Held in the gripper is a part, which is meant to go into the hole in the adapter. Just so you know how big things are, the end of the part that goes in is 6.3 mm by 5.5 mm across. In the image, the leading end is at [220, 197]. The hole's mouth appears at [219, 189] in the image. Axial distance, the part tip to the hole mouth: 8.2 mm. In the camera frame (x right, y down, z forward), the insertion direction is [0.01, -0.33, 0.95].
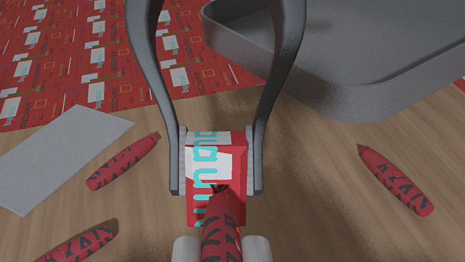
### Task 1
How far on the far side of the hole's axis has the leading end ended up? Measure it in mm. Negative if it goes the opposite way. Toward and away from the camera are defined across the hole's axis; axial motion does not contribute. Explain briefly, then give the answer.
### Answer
Leading end at [220, 197], hole at [219, 189]
Gap along the axis ≈ 8.2 mm
Pushed straight in, it lands at [219, 185]
Its miss has a component of 4.6 px towards the camera
Scale that way ≈ 2.62 px/mm
Offset = 4.6 / 2.62 = 1.8 mm
Answer: -1.8
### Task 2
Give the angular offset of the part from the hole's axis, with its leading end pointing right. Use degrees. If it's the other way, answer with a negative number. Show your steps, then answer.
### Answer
Leading end at [220, 197]
30 mm back along its center line: [221, 253]
If it were straight, that would be at [221, 253]
The difference has a component of 0.0 px left
At about 3.78 px/mm, that's 0.0 / 3.78 = 0.0 mm
Its back end leans asin(0.0 / 30) = 0° that way
Answer: 0
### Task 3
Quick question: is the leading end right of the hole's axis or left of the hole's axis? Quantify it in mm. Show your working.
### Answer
Leading end at [220, 197], hole at [219, 189]
Gap along the axis ≈ 8.2 mm
Pushed straight in, it lands at [219, 185]
Its miss has a component of 0.3 px right
Scale that way ≈ 2.93 px/mm
Offset = 0.3 / 2.93 = 0.1 mm
Answer: 0.1 mm right
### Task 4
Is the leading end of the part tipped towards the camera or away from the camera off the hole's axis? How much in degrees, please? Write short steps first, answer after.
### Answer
Leading end at [220, 197]
30 mm back along its center line: [221, 253]
If it were straight, that would be at [221, 253]
The difference has a component of 0.0 px away from the camera
At about 3.2 px/mm, that's 0.0 / 3.2 = 0.0 mm
Its back end leans asin(0.0 / 30) = 0° that way
Answer: 0°
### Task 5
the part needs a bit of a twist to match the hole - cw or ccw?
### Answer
cw
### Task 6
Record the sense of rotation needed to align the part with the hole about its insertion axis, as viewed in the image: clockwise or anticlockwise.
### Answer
clockwise
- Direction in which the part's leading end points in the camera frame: [0.01, -0.33, 0.95]
